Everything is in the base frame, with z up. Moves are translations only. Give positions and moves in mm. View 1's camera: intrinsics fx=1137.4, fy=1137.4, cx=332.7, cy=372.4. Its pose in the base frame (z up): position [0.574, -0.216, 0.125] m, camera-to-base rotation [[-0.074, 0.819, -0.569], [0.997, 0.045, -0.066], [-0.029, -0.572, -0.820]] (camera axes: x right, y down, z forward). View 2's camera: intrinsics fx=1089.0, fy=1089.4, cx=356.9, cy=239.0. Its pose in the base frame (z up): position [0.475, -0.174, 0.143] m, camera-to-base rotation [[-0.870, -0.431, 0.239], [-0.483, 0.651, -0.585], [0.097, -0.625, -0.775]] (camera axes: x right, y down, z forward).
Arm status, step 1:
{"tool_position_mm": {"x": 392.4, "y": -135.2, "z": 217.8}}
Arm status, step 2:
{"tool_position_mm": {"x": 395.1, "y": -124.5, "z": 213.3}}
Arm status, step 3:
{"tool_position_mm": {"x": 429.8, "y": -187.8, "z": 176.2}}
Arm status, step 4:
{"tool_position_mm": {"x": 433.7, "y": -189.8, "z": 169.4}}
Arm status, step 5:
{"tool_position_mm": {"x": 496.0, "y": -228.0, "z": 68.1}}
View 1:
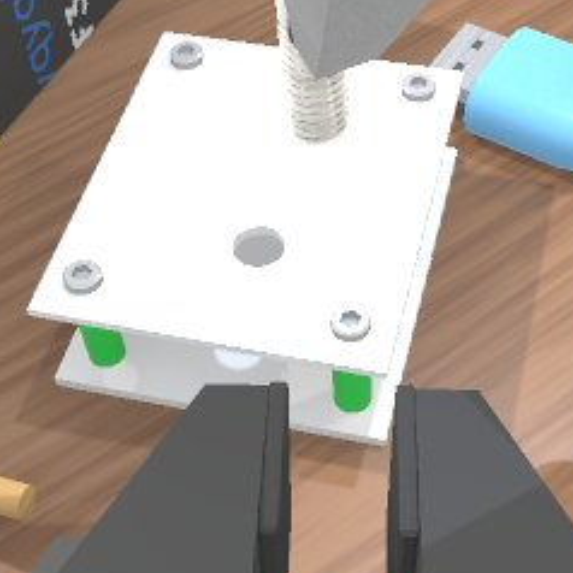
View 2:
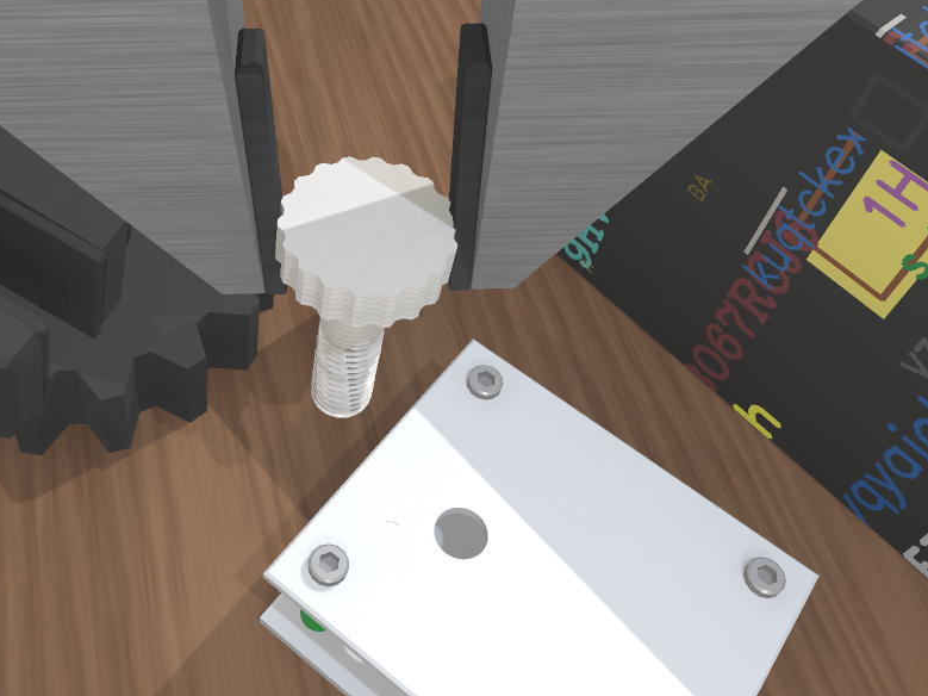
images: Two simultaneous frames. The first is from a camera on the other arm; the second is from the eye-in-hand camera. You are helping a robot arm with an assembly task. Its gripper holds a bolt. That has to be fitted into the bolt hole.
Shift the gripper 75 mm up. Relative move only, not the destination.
{"x": 0.0, "y": 0.0, "z": 75.0}
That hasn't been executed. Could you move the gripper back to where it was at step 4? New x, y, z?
{"x": 433.7, "y": -189.8, "z": 169.4}
